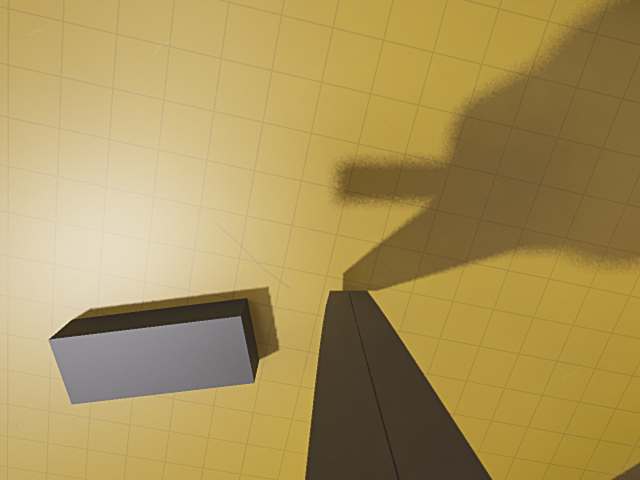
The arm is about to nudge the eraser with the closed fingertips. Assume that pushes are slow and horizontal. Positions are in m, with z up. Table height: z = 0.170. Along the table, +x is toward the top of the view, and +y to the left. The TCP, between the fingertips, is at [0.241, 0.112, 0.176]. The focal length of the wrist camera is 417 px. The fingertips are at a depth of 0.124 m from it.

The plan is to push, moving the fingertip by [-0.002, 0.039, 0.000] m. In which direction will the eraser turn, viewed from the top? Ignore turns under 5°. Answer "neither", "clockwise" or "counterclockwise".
counterclockwise

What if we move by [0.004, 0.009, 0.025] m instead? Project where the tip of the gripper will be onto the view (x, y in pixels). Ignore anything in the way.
[317, 327]

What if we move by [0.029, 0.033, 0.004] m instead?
[229, 204]
